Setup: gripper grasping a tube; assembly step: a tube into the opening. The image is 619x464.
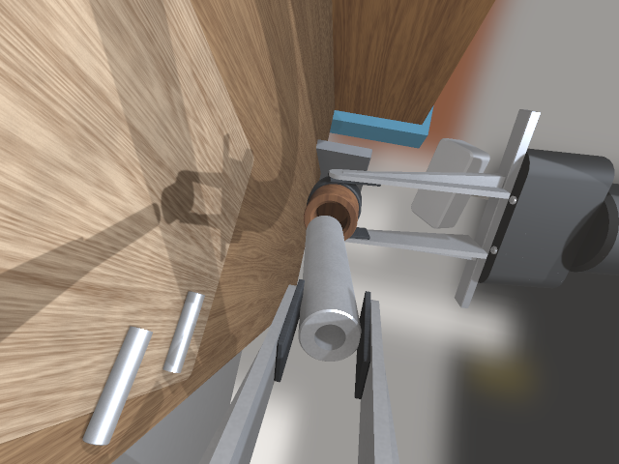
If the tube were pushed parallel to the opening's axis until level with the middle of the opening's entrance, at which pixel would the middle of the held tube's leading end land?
(327, 220)

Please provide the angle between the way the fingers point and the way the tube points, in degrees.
9

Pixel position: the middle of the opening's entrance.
(330, 219)

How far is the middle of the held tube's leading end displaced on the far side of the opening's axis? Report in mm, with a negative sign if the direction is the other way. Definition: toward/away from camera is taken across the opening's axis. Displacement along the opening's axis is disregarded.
0.9

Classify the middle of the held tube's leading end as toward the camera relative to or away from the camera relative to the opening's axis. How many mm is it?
0.9 mm away

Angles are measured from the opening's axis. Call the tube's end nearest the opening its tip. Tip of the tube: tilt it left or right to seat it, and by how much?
Right by 7°

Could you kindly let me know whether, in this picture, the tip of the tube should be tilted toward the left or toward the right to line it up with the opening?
The tip should be tilted toward the right.

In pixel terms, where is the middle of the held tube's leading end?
(324, 232)

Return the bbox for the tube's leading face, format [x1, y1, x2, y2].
[306, 215, 342, 249]

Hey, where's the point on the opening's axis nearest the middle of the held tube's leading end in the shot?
(326, 231)

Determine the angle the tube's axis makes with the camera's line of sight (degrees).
22

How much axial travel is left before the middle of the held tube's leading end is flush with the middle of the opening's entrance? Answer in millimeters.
16.2 mm

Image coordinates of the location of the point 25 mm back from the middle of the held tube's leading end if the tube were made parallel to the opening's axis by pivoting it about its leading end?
(317, 255)

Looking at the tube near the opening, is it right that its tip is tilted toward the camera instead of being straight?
No

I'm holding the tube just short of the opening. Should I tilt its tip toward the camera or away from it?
Toward the camera.

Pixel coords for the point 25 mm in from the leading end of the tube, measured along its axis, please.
(325, 252)

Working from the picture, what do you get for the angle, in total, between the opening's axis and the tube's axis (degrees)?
9
